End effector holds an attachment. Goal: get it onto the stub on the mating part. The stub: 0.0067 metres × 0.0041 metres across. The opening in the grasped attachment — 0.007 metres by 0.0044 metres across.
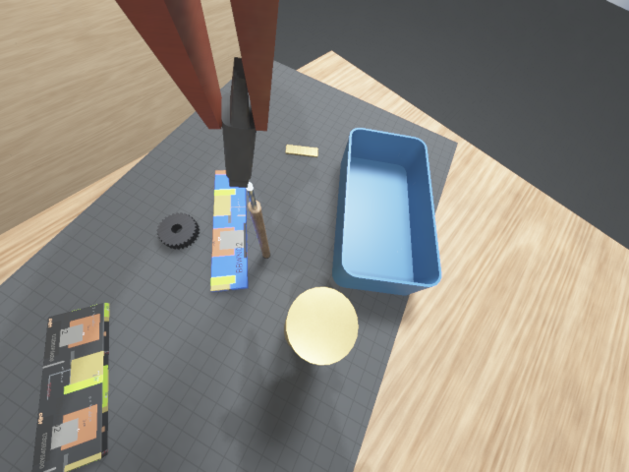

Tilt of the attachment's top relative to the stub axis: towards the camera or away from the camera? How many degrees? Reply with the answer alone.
towards, 8.8°
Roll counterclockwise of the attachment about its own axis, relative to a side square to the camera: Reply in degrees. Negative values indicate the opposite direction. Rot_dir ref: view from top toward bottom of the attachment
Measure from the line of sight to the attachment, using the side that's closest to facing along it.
1.5
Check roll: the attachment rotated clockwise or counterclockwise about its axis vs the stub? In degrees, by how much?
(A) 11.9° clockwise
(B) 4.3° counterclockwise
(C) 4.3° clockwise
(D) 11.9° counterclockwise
A
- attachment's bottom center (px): (238, 177)
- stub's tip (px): (249, 186)
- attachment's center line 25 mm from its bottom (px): (239, 150)
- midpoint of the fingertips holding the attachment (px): (239, 119)
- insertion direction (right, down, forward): [-0.11, 0.39, 0.91]
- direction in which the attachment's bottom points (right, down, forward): [-0.31, 0.29, 0.91]
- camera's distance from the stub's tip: 15.3 cm
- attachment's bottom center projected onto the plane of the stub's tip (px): (241, 188)
